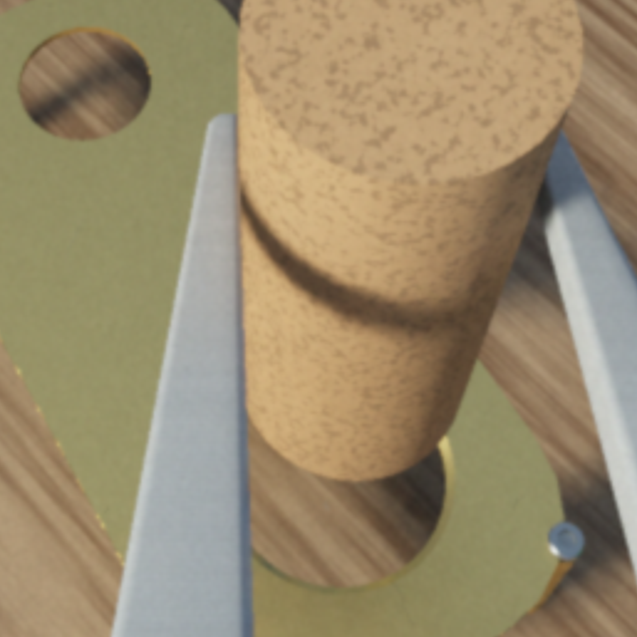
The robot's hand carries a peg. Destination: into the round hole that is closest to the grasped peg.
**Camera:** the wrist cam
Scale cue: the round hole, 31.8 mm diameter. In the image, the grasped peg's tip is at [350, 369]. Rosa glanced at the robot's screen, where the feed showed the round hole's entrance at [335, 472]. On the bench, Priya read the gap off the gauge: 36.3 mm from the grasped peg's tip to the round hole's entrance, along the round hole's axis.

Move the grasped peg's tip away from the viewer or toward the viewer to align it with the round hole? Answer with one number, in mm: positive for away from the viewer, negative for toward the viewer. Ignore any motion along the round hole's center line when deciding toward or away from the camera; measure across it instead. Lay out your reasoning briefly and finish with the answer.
Tip at [350, 369], round hole at [335, 472]
Gap along the axis ≈ 36.3 mm
Pushed straight in, it lands at [335, 459]
Its miss has a component of 12.6 px away from the viewer
Scale that way ≈ 6.79 px/mm
Offset = 12.6 / 6.79 = 1.9 mm
Answer: -1.9
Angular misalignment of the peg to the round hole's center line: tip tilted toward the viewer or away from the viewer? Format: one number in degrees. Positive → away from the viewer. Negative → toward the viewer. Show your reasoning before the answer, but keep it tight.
If it were straight, the peg would be seen about 21° from end-on
It's seen about 21° from end-on
Its upper end leans 21 - 21 = 0°
Answer: 0
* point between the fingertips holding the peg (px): [379, 125]
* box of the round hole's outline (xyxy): [226, 368, 446, 584]
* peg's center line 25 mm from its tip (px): [365, 288]
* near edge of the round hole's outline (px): [316, 583]
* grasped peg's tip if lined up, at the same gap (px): [351, 384]
